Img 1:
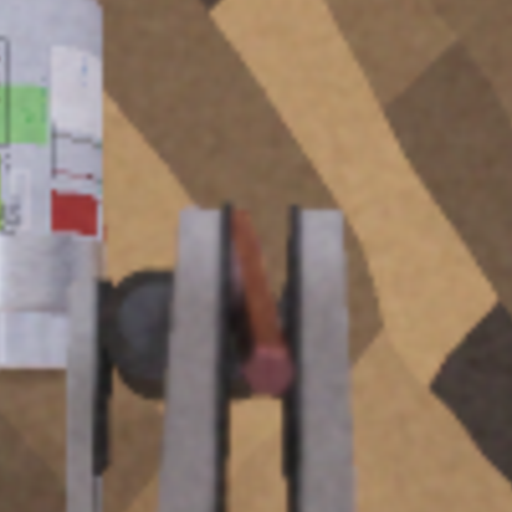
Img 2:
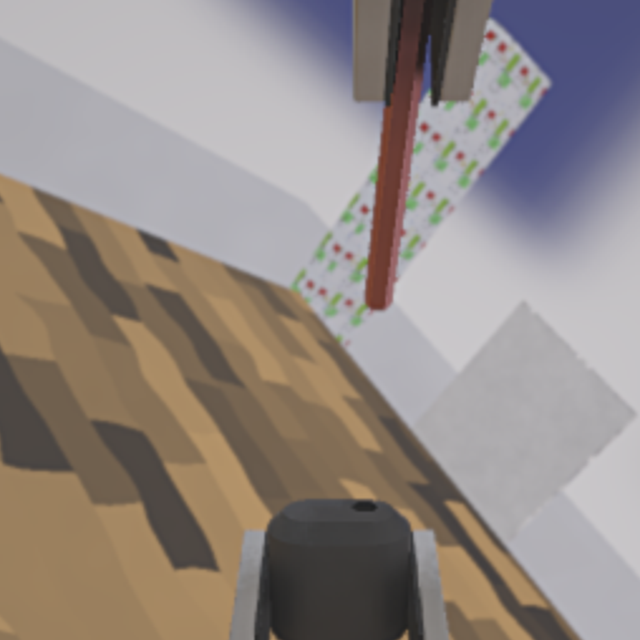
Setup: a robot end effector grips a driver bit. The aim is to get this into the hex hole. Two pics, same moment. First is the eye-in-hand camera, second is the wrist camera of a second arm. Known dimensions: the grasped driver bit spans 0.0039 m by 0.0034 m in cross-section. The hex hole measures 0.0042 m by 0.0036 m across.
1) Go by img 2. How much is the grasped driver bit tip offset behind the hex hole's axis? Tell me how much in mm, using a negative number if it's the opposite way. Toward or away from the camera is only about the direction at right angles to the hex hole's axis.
+3
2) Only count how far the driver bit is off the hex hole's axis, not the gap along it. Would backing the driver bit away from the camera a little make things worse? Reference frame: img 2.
Yes
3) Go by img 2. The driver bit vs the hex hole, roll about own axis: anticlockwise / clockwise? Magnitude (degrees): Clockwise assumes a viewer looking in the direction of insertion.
Unclear from this view: somewhere between 21.0° clockwise and 15.0° anticlockwise. I'd look again from closer, or from another side.
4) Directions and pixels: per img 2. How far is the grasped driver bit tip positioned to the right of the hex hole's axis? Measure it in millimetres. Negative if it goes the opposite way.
+1
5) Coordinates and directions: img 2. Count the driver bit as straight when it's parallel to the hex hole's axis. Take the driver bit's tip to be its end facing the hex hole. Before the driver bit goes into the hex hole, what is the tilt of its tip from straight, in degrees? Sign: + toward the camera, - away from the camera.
-25.7°
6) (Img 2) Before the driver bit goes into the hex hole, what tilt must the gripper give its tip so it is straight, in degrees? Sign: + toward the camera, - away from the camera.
+25.7°
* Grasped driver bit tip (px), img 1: (234, 225)
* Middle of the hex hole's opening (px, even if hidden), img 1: (224, 309)
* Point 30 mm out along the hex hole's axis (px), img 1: (219, 247)
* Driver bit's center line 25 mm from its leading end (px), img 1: (248, 285)
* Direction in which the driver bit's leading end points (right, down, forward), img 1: [-0.07, -0.20, 0.98]
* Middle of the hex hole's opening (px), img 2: (364, 506)
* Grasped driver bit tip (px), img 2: (377, 304)
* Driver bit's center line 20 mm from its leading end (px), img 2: (394, 162)
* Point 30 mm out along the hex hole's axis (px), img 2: (367, 300)
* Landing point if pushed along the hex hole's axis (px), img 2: (373, 500)
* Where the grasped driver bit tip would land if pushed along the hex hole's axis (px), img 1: (237, 288)
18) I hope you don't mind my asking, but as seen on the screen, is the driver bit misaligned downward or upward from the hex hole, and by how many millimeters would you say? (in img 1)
Upward, 2 mm
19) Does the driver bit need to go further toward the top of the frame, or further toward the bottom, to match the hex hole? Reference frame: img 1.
Further toward the bottom
